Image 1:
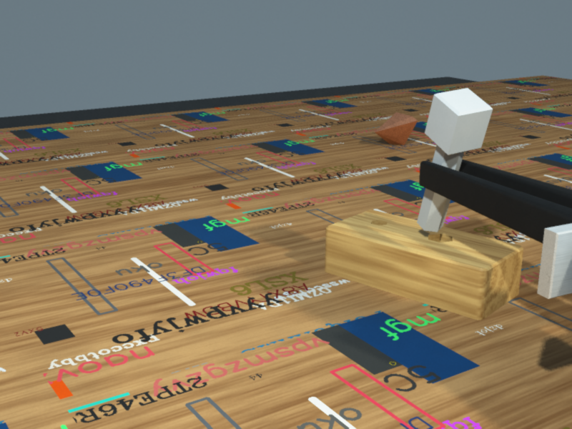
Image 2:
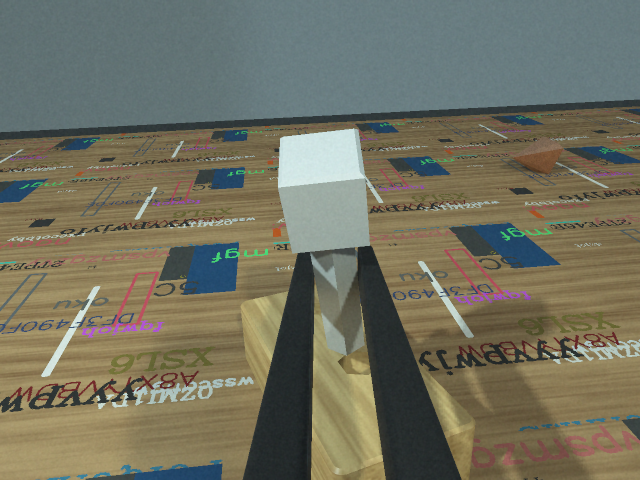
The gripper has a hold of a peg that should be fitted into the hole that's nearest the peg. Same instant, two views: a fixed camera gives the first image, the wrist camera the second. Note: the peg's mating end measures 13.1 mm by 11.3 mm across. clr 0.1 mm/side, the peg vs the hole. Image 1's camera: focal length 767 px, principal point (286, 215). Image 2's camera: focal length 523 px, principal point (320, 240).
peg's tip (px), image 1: (429, 225)
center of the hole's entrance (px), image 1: (440, 238)
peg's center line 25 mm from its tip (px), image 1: (440, 184)
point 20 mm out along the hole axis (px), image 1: (443, 199)
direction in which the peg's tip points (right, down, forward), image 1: [-0.09, 0.78, 0.62]
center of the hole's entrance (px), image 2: (358, 362)
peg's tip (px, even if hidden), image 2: (345, 339)
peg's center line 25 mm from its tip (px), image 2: (338, 288)
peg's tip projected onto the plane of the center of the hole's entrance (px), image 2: (345, 355)
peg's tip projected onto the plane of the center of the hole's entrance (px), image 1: (428, 236)
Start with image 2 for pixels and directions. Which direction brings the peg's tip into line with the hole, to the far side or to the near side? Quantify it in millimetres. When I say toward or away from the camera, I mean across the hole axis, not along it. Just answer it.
near side, 3.9 mm
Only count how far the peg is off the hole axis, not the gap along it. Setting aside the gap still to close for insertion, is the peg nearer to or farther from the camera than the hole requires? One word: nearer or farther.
farther
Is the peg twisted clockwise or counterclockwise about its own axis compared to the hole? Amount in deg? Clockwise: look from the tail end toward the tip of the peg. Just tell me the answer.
clockwise, 23 deg
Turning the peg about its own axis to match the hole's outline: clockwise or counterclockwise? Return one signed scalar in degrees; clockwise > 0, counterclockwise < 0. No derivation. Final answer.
-23
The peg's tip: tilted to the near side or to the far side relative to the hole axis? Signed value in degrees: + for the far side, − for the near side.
+21
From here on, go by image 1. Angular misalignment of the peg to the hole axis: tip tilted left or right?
left
